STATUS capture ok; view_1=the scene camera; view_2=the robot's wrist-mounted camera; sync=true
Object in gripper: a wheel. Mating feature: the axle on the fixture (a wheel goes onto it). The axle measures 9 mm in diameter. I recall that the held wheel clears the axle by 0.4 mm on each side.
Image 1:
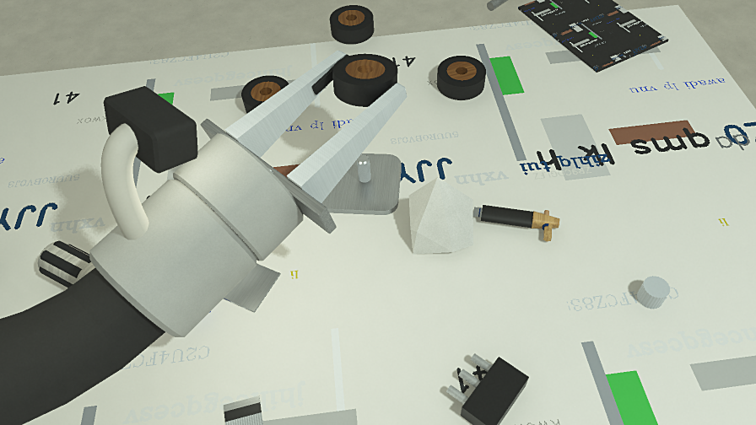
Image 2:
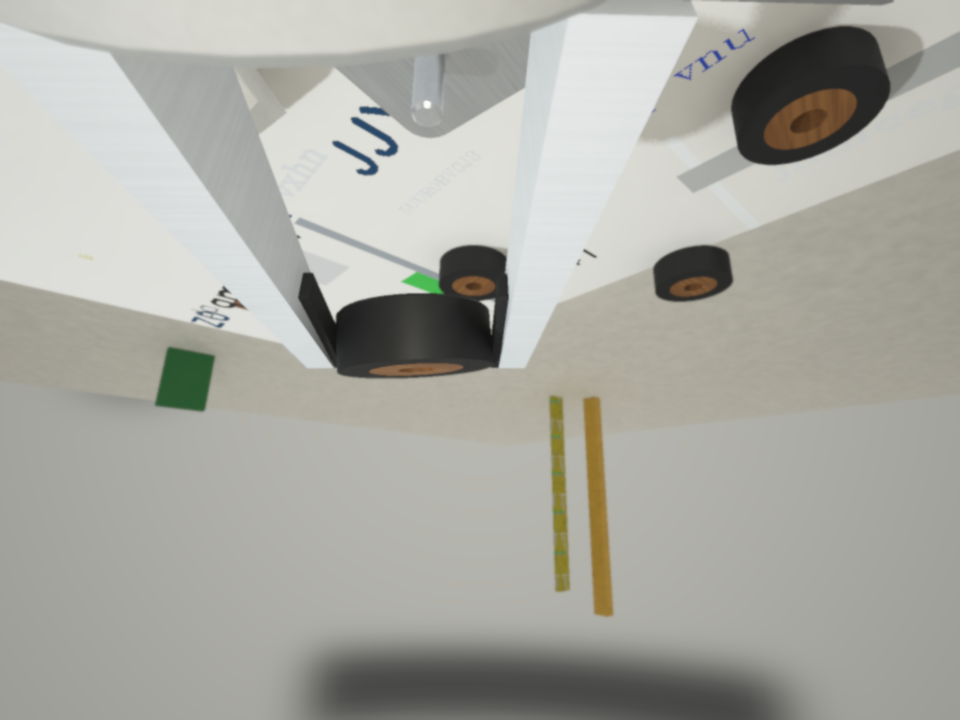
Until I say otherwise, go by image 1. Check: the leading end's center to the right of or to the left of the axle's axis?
Right
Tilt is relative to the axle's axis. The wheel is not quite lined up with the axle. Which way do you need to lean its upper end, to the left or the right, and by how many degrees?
To the left, 4°
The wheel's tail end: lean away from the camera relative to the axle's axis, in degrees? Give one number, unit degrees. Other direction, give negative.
10
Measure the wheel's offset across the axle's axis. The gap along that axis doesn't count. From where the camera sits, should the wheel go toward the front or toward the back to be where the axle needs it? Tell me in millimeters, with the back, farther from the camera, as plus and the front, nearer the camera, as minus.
-3.5 mm
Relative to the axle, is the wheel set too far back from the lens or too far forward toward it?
Too far back from the lens, 3.5 mm.
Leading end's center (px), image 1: (365,90)
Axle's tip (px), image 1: (362,158)
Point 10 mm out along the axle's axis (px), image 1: (361,148)
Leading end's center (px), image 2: (414,313)
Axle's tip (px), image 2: (426,117)
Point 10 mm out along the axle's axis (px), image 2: (425,146)
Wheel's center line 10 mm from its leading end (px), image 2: (415,350)
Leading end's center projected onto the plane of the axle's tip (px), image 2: (424,134)
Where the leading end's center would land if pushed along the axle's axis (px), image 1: (370,154)
